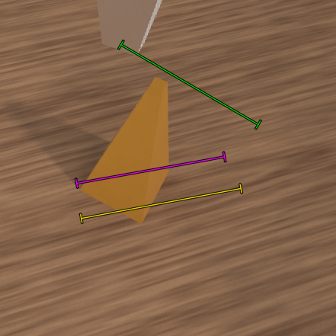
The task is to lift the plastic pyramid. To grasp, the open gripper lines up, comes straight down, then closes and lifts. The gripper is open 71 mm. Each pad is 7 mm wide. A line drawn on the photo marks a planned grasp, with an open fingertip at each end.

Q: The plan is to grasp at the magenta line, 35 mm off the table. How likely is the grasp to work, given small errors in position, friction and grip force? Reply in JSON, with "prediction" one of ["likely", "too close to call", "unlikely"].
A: {"prediction": "unlikely"}
